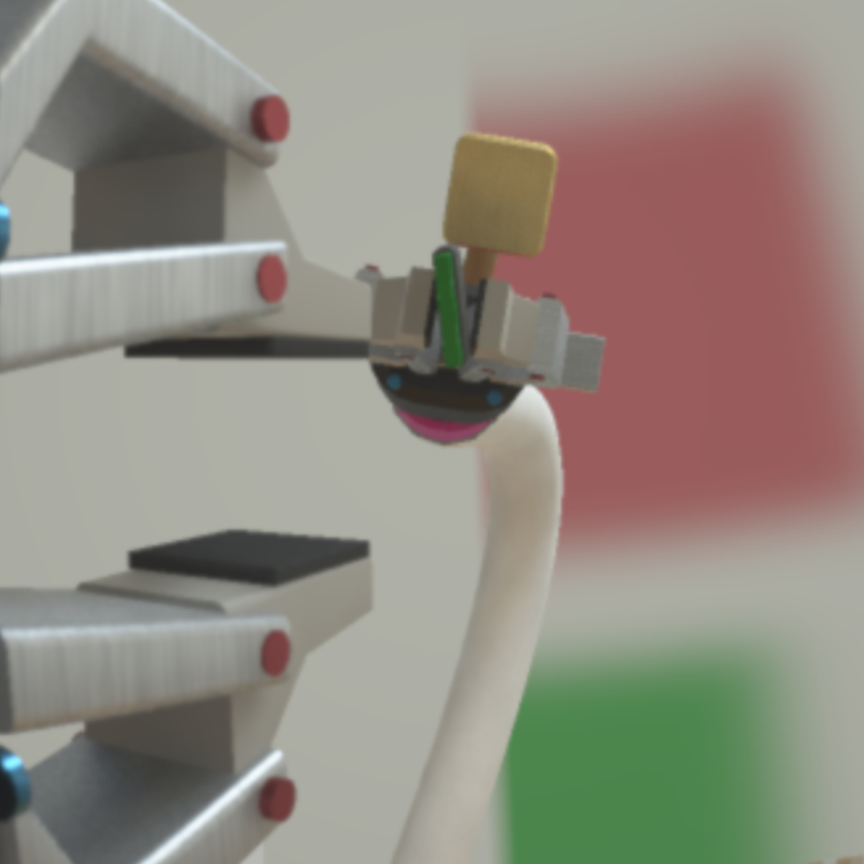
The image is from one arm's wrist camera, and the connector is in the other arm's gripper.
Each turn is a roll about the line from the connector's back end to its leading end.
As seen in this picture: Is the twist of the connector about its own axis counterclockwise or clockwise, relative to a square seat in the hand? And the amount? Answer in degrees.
15 degrees counterclockwise
